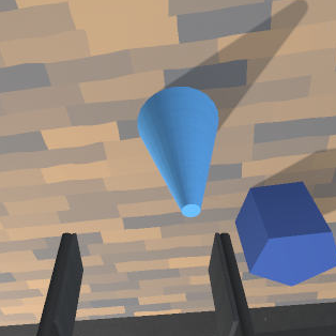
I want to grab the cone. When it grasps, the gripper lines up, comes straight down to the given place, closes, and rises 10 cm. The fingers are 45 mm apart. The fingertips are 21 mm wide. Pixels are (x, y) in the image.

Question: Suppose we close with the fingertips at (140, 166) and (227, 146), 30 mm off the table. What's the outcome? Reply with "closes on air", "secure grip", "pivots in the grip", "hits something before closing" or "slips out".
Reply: secure grip
